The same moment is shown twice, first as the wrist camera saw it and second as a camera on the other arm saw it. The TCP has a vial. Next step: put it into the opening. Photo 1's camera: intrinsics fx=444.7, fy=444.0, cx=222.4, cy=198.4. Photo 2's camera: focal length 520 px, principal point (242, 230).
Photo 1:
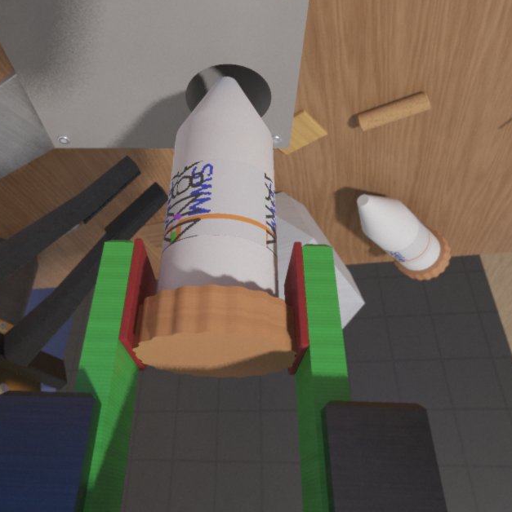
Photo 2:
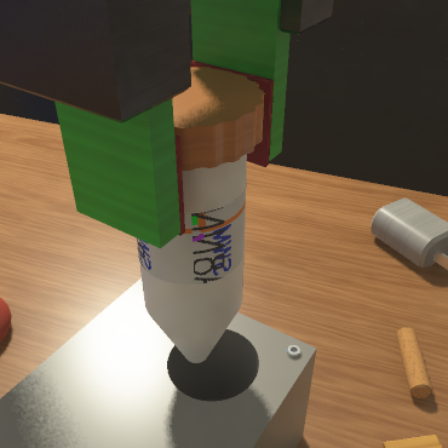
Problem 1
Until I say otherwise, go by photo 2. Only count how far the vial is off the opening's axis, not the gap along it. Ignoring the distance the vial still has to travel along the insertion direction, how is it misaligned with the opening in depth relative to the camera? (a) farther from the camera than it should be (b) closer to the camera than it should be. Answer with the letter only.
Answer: a
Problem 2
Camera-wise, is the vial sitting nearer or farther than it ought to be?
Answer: farther
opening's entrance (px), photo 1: (228, 98)
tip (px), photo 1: (226, 85)
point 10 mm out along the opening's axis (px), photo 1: (227, 120)
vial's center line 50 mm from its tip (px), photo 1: (221, 217)
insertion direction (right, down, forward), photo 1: [0.03, -0.82, 0.57]
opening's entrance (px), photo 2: (213, 361)
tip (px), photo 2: (196, 354)
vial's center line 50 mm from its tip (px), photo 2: (190, 225)
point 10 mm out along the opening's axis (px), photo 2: (212, 340)
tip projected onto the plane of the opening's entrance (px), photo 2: (196, 354)
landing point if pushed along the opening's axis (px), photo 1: (226, 84)
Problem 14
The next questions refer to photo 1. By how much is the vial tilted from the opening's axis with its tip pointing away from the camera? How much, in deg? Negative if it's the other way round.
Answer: 0
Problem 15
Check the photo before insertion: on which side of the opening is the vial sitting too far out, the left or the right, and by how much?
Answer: The left, 1 mm
